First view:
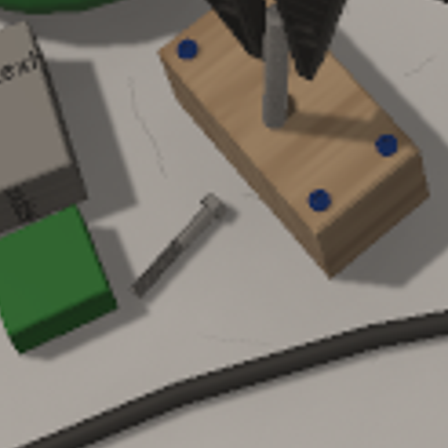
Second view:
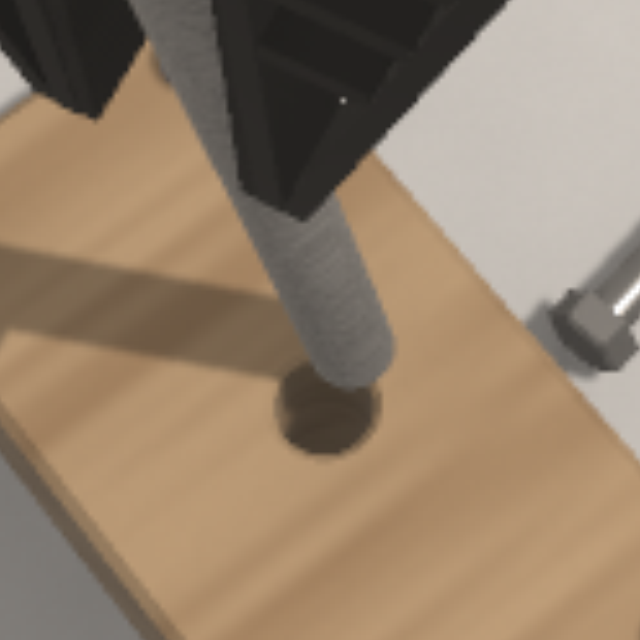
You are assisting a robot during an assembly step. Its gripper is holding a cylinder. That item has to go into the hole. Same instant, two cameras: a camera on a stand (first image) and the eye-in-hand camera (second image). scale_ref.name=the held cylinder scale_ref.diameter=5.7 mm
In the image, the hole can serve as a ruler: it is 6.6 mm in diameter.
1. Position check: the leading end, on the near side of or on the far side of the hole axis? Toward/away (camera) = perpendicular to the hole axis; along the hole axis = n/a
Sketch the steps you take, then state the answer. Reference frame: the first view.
The first view: leading end at (274, 118), hole at (283, 105)
The second view: leading end at (353, 349), hole at (323, 404)
Let g be the gap along the axis, d the offset away from the first view's camera, and s the offset to the right in the first view
s ≈ -2.9 mm
In the first view it looks -2.4 mm out along the axis: 0.44 g + 0.9 d + 0.01 s = -2.4
In the second view it looks 3.4 mm out along the axis: 0.28 g - 0.94 d - 0.18 s = 3.4
Solving: g = 0.5 mm, d = -2.9 mm
Answer: Near side

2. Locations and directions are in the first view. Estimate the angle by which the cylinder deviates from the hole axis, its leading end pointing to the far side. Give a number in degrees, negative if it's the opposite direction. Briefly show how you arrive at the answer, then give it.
If it were straight, the cylinder would be seen about 26° from end-on
It's seen about 21° from end-on
Its rear end leans 26 - 21 = 5° to the near side, so its leading end points to the far side
Answer: 5

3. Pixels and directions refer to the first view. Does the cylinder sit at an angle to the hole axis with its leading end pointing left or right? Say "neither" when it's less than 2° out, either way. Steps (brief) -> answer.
Leading end at (274, 118)
50 mm back along its center line: (277, 35)
If it were straight, that would be at (244, 23)
The difference has a component of 28.4 px right
At about 4.58 px/mm, that's 28.4 / 4.58 = 6.2 mm
Its rear end leans asin(6.2 / 50) = 7° that way, so its leading end points left
Answer: Left
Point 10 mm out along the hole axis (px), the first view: (277, 87)
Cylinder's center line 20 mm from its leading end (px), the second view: (298, 228)
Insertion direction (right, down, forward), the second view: [0.00, 0.35, 0.94]
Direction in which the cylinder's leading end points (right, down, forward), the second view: [0.15, 0.40, 0.90]
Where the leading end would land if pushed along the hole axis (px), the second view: (353, 352)
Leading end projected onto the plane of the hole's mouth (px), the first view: (274, 119)

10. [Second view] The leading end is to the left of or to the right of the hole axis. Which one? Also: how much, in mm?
2.2 mm right

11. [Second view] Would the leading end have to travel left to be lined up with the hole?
Yes
